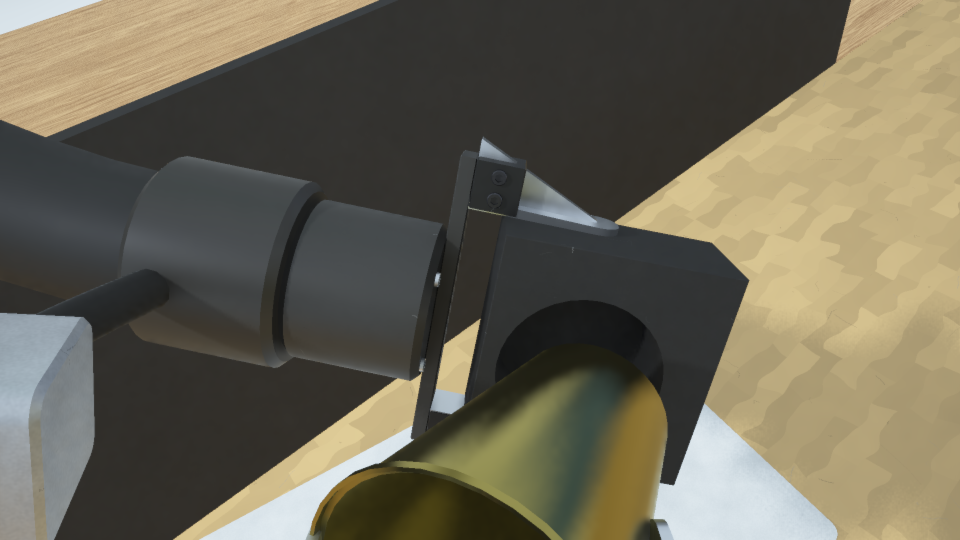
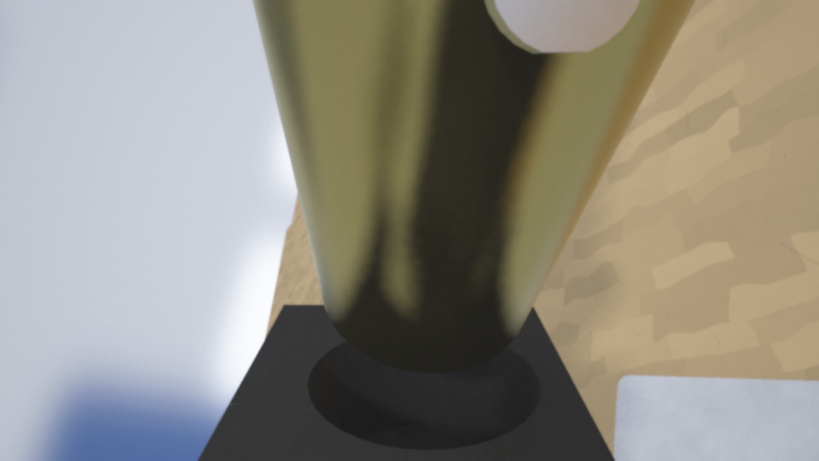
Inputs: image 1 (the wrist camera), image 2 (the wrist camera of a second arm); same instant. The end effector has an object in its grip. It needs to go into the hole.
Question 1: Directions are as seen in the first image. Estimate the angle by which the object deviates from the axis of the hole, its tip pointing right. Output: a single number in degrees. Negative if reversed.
24
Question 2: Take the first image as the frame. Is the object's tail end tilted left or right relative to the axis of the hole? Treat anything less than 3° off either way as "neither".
left
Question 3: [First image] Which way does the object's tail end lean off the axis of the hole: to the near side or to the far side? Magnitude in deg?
8° to the near side
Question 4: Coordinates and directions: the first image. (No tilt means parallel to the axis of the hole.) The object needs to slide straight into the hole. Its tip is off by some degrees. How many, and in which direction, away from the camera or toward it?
8 degrees, away from the camera.
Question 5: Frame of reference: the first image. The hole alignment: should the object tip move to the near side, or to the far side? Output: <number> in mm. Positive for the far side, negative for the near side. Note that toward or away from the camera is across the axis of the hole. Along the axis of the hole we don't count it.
0.1
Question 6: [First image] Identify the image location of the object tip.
(587, 416)
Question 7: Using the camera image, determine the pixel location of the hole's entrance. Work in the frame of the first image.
(578, 377)
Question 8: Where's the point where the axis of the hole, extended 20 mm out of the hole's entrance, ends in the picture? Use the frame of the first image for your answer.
(586, 409)
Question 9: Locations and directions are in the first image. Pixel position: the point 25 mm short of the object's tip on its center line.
(559, 459)
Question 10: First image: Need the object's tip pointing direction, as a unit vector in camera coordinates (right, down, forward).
[0.45, -0.31, 0.84]
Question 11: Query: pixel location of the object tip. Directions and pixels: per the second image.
(425, 287)
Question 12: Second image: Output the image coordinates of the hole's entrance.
(423, 376)
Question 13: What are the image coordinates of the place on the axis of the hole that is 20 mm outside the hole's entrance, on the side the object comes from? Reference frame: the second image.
(425, 303)
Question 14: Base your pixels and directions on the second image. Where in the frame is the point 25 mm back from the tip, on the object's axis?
(435, 205)
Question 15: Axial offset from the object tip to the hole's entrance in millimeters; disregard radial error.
24.1 mm
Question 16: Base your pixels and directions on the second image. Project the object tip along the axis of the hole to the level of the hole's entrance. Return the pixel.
(423, 376)
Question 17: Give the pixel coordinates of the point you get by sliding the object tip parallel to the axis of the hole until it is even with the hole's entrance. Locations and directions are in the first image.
(578, 377)
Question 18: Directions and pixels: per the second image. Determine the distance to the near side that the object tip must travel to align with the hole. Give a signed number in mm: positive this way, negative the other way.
-0.1
